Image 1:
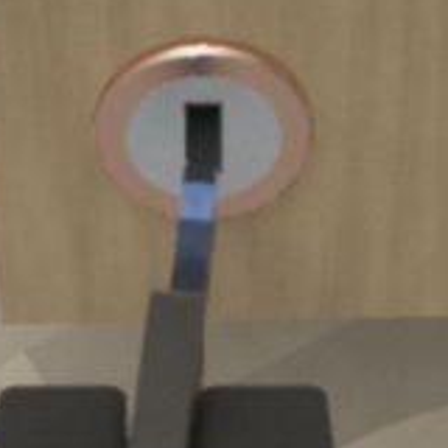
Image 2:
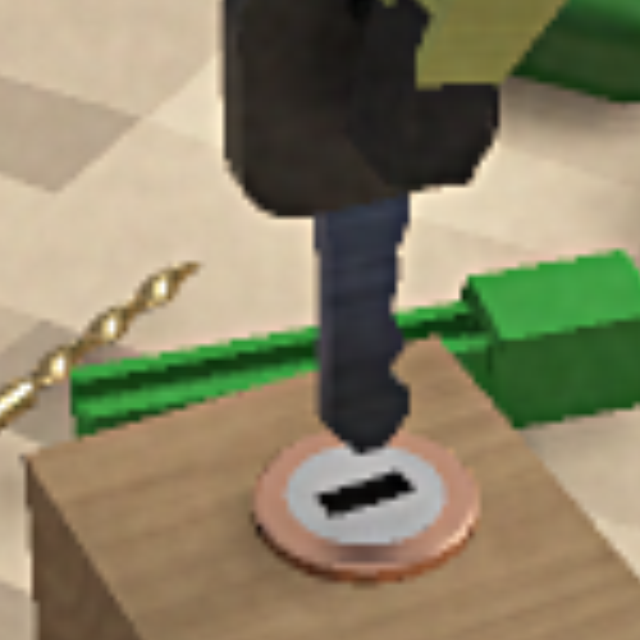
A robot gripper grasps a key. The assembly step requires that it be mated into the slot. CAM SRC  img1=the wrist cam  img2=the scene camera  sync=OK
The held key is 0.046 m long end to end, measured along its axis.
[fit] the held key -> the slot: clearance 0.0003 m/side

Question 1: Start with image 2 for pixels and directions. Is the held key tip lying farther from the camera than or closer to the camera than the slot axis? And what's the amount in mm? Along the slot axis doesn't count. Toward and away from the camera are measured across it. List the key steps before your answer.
Image 2: tip at (365, 444), slot at (365, 494)
Image 1: tip at (202, 177), slot at (203, 139)
Let g be the gap along the axis, d the offset away from image 2's camera, and s the offset to the right in image 2
s ≈ 0.0 mm
In image 2 it looks 4.1 mm out along the axis: 0.77 g + 0.63 d = 4.1
In image 1 it looks -0.2 mm across the axis (right is positive): -0.9 d + 0.44 s = -0.2
Solving: g = 5.1 mm, d = 0.2 mm
Answer: farther, 0.2 mm
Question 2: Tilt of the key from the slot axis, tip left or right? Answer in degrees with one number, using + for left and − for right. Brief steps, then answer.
Tip at (365, 444)
30 mm back along its center line: (363, 125)
If it were straight, that would be at (367, 142)
The difference has a component of 4.2 px left
At about 12.73 px/mm, that's 4.2 / 12.73 = 0.3 mm
Its back end leans asin(0.3 / 30) = 1° that way, so its tip points right
Answer: -1
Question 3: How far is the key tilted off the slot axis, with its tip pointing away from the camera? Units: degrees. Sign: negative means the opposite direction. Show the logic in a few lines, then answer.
If it were straight, the key would be seen about 52° from end-on
It's seen about 57° from end-on
Its back end leans 57 - 52 = 5° farther from the camera, so its tip points closer to the camera
Answer: -5
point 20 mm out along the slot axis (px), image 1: (206, 297)
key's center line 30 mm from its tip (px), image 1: (172, 433)
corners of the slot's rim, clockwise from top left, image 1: (183, 102), (221, 101), (223, 174), (185, 175)
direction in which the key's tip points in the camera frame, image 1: [0.09, -0.59, 0.80]
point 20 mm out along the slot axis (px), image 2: (366, 301)
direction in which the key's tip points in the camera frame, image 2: [0.01, 0.87, 0.49]
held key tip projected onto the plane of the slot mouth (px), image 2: (365, 492)
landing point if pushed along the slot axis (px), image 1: (201, 138)
